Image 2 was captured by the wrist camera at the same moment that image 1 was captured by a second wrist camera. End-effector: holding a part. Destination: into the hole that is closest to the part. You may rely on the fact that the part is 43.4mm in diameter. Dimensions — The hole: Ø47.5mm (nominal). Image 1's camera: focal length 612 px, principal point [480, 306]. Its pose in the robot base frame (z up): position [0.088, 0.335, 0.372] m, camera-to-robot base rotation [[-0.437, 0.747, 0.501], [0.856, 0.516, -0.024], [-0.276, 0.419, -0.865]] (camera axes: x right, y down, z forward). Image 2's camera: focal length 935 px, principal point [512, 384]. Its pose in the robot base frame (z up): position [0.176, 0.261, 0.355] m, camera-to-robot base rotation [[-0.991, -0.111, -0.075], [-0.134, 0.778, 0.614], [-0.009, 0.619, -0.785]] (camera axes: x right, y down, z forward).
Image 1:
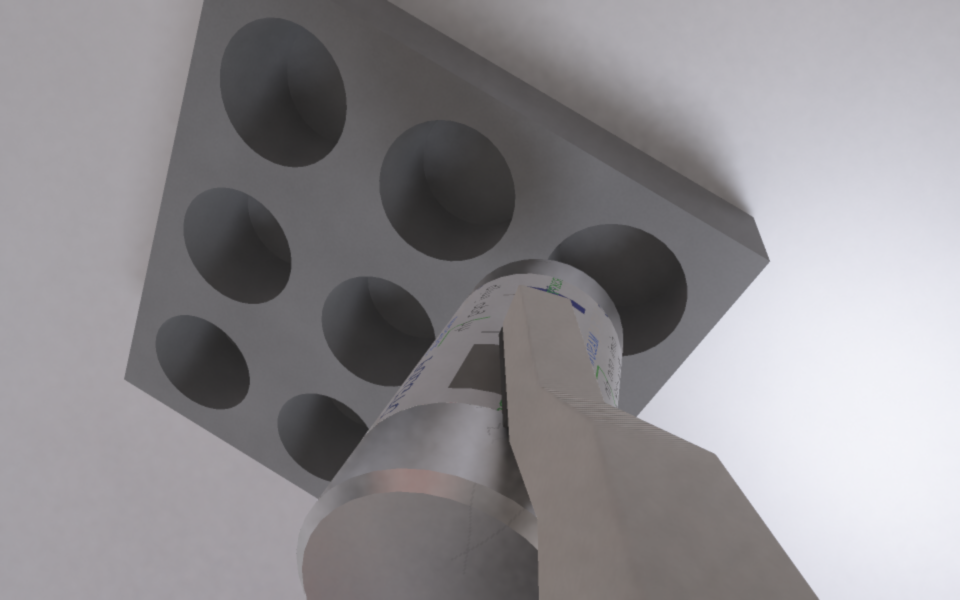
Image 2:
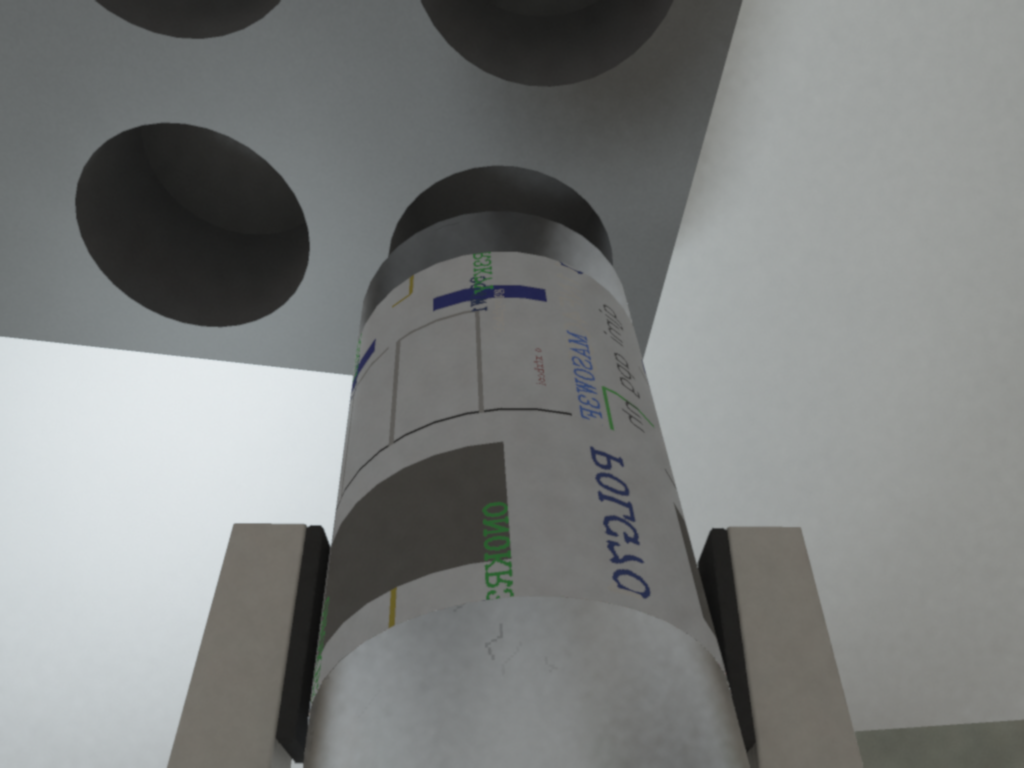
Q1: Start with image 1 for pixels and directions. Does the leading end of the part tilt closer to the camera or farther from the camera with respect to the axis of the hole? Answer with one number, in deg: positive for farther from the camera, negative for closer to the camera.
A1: 3

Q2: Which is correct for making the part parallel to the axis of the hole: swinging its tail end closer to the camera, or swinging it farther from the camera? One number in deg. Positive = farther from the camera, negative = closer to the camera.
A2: 3

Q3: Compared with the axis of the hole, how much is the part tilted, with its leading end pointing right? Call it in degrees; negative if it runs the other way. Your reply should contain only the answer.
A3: -1

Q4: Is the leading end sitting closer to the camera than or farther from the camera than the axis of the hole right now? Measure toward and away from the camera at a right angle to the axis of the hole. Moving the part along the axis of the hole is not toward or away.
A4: closer

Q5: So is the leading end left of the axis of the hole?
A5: yes

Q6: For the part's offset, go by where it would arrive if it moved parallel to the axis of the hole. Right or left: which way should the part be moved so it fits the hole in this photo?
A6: right
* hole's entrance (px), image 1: [611, 293]
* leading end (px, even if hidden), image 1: [540, 333]
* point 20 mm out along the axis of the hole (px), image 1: [605, 320]
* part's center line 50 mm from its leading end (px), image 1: [500, 438]
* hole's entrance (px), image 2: [500, 269]
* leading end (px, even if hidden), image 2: [494, 323]
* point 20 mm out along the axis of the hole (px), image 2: [498, 323]
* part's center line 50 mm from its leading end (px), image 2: [510, 558]
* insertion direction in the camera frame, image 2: [0.01, -0.62, 0.79]
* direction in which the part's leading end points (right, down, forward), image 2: [-0.05, -0.63, 0.78]
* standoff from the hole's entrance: 43.6 mm
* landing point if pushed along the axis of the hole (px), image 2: [500, 200]
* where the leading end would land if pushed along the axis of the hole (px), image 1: [565, 273]
